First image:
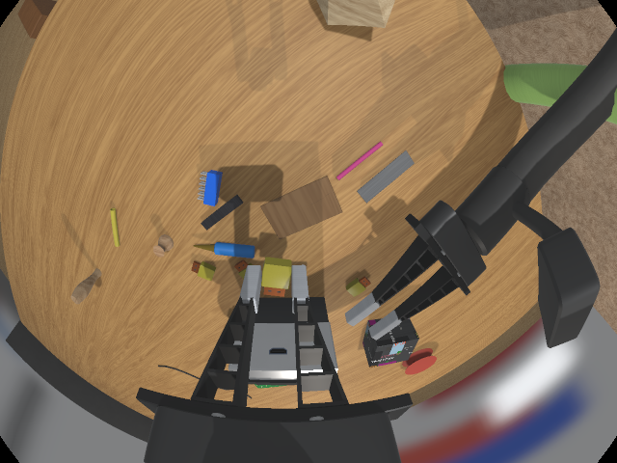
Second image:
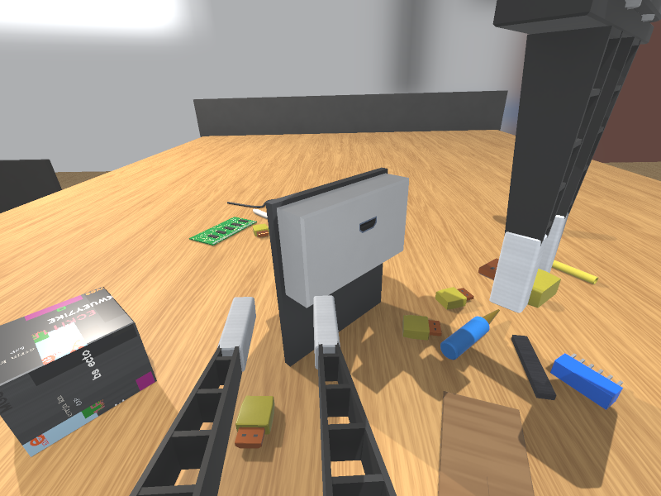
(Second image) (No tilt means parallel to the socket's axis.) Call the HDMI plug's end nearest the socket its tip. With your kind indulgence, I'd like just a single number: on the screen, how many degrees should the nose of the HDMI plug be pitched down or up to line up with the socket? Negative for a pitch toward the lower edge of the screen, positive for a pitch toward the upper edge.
-4°

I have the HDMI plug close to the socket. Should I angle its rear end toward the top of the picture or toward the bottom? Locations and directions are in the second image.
Top

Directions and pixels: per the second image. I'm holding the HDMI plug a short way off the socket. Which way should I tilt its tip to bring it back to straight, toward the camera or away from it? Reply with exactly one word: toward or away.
toward
